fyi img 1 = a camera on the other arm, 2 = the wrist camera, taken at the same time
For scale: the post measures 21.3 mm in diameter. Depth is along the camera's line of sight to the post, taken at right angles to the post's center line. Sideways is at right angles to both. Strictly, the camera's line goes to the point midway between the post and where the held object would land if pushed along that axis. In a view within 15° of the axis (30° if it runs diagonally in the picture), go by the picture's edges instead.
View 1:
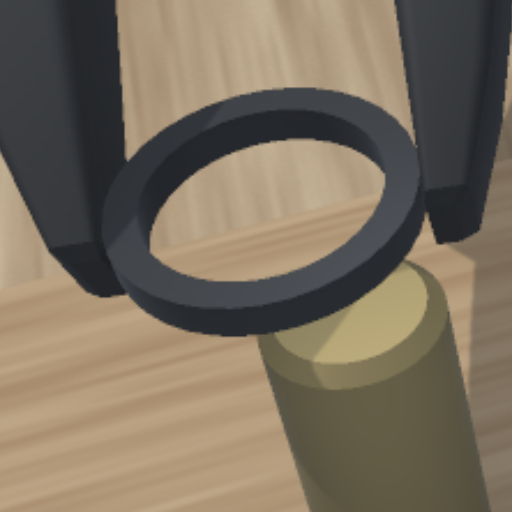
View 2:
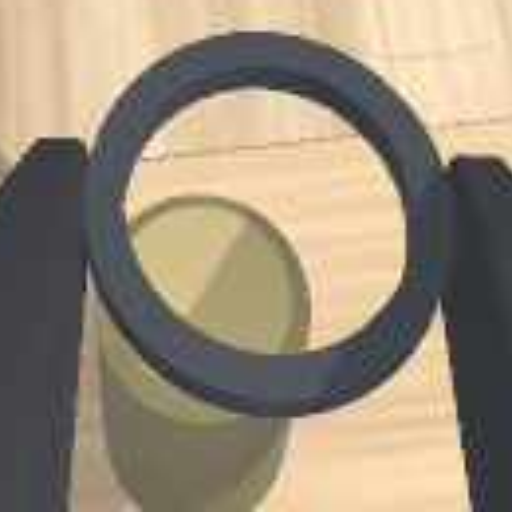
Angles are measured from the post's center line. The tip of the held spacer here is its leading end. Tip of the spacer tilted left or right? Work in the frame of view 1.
Right
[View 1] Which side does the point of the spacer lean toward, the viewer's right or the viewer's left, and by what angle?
The viewer's right, 2°
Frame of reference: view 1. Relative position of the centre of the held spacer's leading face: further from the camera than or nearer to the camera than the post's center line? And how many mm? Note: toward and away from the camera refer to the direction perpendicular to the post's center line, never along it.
0.6 mm nearer
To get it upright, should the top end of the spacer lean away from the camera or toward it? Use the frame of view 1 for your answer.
away
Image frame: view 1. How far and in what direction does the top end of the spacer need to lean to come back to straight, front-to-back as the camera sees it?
2° away from the camera
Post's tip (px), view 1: (350, 307)
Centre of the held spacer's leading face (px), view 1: (272, 221)
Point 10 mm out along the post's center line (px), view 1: (333, 244)
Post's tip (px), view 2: (202, 296)
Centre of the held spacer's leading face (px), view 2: (264, 222)
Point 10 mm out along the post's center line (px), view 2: (204, 259)
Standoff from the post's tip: 15.8 mm
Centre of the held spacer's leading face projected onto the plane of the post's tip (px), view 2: (256, 283)
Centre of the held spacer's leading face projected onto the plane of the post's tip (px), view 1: (302, 323)
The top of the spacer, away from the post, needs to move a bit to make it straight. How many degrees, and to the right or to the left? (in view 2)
2° to the left
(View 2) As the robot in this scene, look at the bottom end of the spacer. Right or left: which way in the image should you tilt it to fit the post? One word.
right
